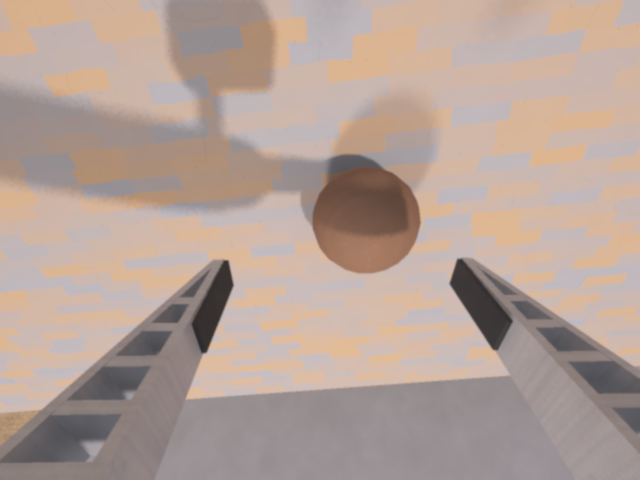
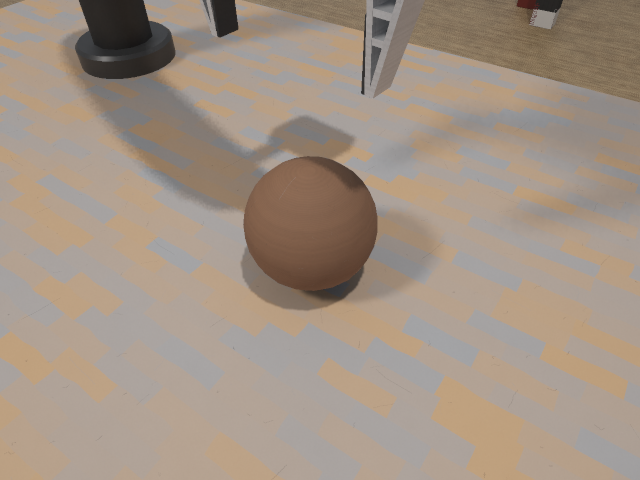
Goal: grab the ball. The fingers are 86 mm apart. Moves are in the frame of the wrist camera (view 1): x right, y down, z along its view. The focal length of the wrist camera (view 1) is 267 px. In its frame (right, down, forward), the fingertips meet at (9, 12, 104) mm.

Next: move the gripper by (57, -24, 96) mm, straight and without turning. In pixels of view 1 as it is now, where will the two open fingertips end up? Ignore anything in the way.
(350, 224) and (464, 223)

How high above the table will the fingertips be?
18 mm

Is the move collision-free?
No

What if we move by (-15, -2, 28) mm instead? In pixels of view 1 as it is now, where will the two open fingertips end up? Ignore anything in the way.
(220, 260) and (395, 259)

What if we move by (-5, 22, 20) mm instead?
(236, 315) and (421, 313)

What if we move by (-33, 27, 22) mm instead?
(175, 323) and (358, 321)
